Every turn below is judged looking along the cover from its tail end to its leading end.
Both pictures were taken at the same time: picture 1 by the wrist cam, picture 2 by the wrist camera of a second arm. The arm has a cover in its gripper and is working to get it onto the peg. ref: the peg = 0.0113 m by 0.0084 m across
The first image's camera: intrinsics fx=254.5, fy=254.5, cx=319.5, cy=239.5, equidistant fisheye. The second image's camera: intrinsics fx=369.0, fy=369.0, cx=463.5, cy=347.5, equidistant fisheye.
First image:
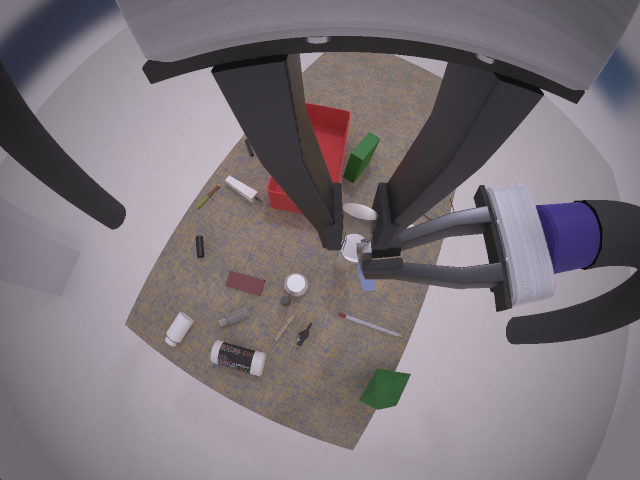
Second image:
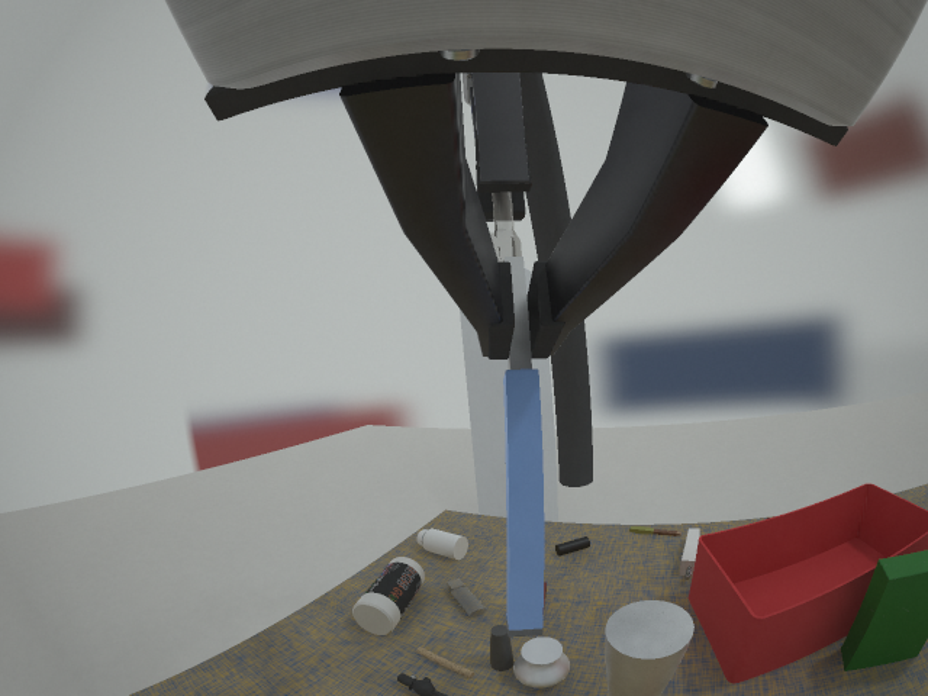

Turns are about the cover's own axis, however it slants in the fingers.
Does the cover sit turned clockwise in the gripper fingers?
yes

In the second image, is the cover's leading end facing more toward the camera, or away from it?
toward
